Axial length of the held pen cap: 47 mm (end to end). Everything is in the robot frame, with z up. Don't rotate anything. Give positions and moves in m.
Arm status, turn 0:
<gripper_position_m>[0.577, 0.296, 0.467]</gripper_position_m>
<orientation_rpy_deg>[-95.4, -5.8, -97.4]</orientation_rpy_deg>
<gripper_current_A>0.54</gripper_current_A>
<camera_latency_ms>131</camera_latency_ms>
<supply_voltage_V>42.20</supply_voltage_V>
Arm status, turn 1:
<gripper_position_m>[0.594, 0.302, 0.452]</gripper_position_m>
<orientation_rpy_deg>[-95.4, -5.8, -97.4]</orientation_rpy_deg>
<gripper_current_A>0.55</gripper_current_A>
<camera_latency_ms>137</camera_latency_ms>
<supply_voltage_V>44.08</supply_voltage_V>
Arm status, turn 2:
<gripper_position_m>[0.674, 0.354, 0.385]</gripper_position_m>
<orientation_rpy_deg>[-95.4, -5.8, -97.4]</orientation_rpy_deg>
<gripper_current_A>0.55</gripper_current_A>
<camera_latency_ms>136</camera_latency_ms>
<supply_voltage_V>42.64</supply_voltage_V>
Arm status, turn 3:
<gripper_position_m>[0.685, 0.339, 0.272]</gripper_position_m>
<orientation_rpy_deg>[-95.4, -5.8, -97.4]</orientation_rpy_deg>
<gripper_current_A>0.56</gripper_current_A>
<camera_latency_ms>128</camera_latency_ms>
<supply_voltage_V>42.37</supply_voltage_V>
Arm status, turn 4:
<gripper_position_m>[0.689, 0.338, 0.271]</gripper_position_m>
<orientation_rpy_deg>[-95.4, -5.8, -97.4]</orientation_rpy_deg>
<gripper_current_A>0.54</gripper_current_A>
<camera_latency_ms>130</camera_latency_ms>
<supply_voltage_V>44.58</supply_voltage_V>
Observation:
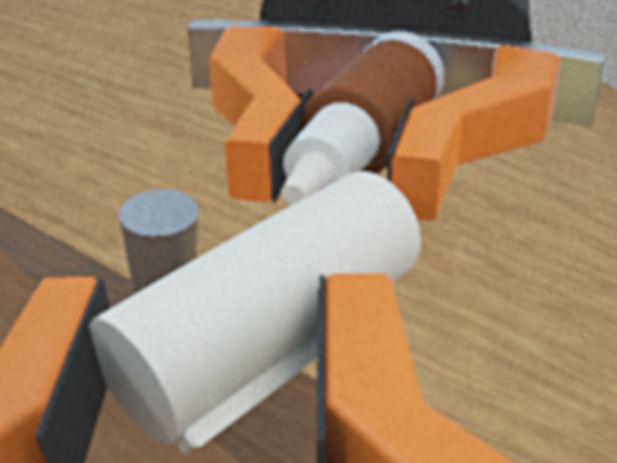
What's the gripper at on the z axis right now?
0.271

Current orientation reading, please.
[-95.4, -5.8, -97.4]
